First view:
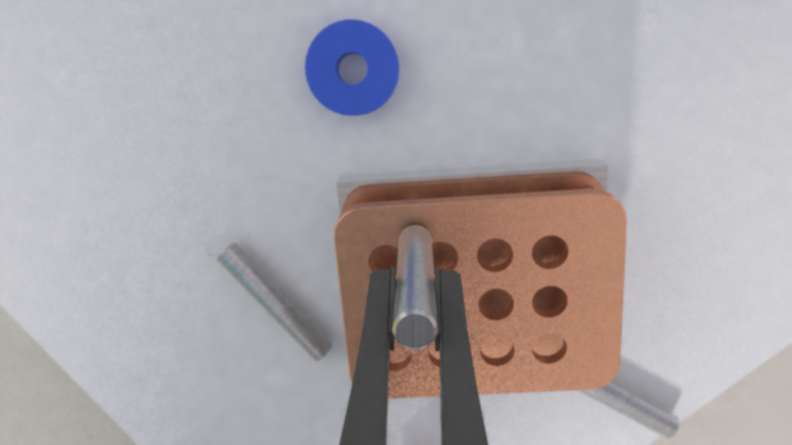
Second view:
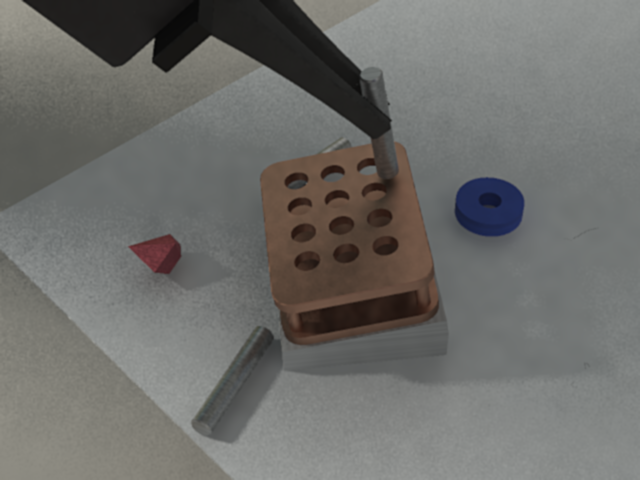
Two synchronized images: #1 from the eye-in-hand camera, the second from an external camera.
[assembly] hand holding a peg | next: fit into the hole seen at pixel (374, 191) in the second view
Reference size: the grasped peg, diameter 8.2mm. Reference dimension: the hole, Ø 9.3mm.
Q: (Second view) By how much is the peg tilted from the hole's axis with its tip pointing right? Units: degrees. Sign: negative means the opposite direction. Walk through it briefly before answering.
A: Tip at (388, 172)
30 mm back along its center line: (377, 110)
If it were straight, that would be at (377, 110)
The difference has a component of 0.4 px left
At about 2.88 px/mm, that's 0.4 / 2.88 = 0.1 mm
Its rear end leans asin(0.1 / 30) = 0° that way
So: 0

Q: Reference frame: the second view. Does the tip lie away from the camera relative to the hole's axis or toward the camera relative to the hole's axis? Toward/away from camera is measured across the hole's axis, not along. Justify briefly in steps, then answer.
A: The second view: tip at (388, 172), hole at (374, 191)
The first view: tip at (415, 239), hole at (440, 258)
Let g be the gap along the axis, d the offset away from the second view's camera, and s the offset to the right in the second view
s ≈ 6.2 mm
In the second view it looks 5.9 mm out along the axis: 0.72 g + 0.69 d - 0.01 s = 5.9
In the first view it looks -5.8 mm across the axis (right is positive): -1.0 d + 0.06 s = -5.8
Solving: g = 2.4 mm, d = 6.2 mm
So: Away

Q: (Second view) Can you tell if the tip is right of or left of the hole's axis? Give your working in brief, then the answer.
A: Tip at (388, 172), hole at (374, 191)
Gap along the axis ≈ 2.3 mm
Pushed straight in, it lands at (388, 177)
Its miss has a component of 17.0 px right
Scale that way ≈ 2.72 px/mm
Offset = 17.0 / 2.72 = 6.2 mm
So: Right
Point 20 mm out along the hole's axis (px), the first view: (443, 292)
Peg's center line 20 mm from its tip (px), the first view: (415, 272)
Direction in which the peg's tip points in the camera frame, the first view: [0.03, -0.33, 0.94]
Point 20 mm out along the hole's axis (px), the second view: (366, 151)
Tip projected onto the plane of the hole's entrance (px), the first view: (415, 236)
